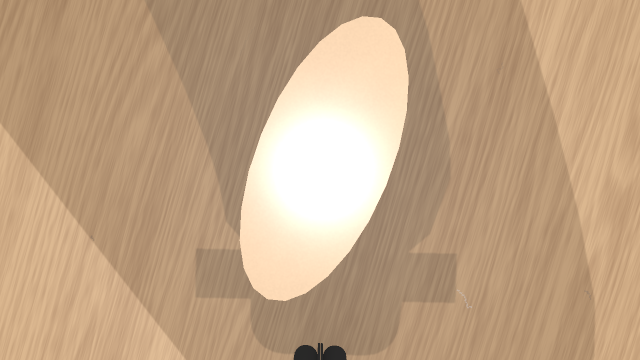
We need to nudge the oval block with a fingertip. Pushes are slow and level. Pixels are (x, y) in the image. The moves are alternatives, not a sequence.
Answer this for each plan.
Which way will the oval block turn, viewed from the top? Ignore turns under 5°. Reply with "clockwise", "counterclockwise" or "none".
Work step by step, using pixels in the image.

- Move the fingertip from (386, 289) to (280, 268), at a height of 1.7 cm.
Center of mass: (323, 160)
Looking along the push, its line passes 3.6 cm left of the center of mass.
Pushing on the left turns it clockwise.
Answer: clockwise

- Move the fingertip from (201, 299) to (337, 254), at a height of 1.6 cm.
Center of mass: (323, 160)
Looking along the push, its line passes 2.9 cm right of the center of mass.
Pushing on the right turns it counterclockwise.
Answer: counterclockwise
